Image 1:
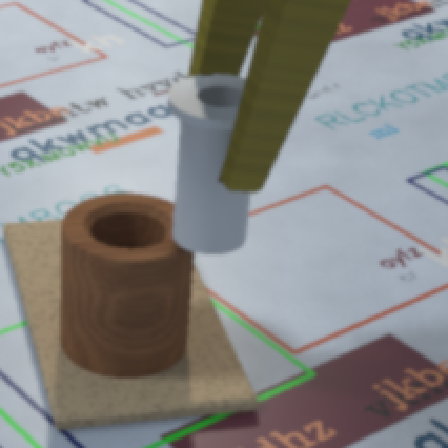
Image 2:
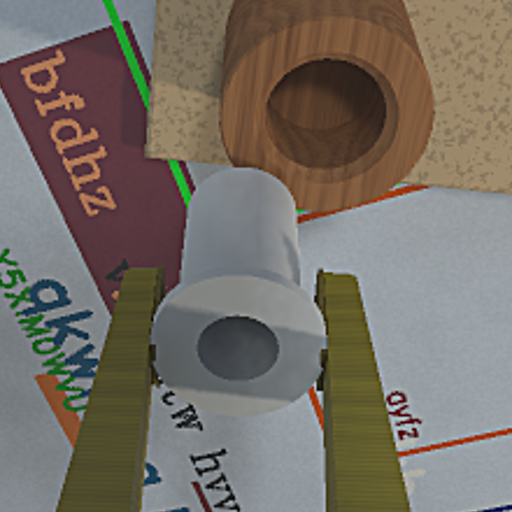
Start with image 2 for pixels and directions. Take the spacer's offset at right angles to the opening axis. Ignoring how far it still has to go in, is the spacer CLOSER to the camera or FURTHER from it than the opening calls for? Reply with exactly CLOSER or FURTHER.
FURTHER

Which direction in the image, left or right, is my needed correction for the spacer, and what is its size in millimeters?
Right, 12.4 mm

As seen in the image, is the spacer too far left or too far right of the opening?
Too far left

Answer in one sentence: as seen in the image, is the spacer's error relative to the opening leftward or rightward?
Its error is leftward.
